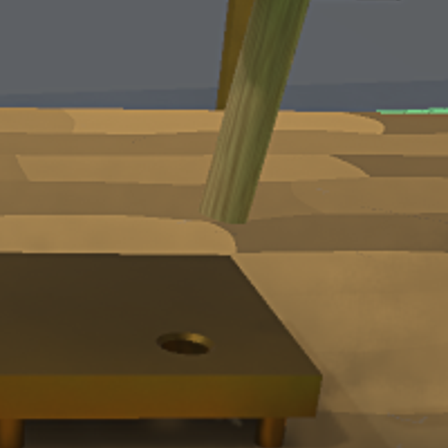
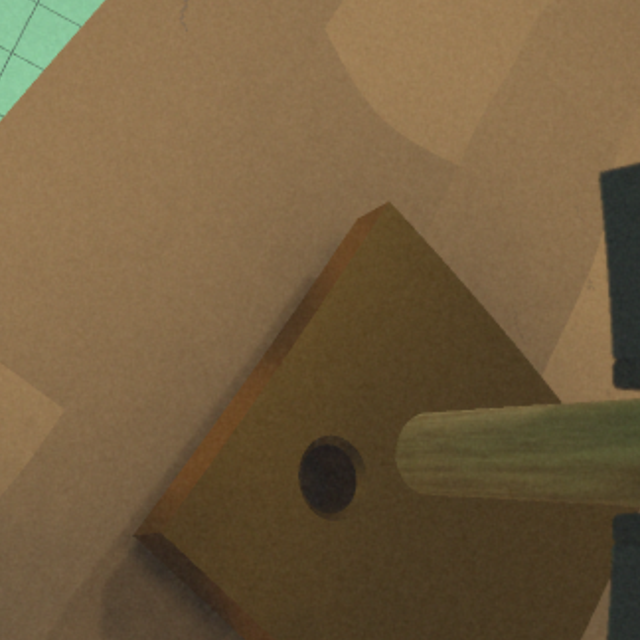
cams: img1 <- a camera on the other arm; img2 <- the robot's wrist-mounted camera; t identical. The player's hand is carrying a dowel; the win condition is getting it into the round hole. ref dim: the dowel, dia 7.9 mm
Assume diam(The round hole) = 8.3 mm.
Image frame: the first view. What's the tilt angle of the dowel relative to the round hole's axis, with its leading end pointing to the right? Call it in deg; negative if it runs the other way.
-9

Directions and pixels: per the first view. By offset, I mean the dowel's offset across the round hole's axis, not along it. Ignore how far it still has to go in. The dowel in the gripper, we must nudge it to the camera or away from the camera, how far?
Away from the camera, 2 mm.

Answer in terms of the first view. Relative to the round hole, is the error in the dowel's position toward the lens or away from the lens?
Toward the lens

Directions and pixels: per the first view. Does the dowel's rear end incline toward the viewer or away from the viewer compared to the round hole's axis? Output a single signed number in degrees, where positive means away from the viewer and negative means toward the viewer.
3
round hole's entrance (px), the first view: (185,343)
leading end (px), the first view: (222,215)
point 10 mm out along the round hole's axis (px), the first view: (192,286)
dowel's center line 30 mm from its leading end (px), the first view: (277,16)
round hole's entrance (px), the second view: (333,478)
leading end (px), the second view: (428,453)
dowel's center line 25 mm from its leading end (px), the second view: (603,452)
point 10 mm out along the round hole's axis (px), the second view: (384,468)
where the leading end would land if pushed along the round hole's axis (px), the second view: (304,477)
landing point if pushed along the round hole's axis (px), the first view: (206,350)
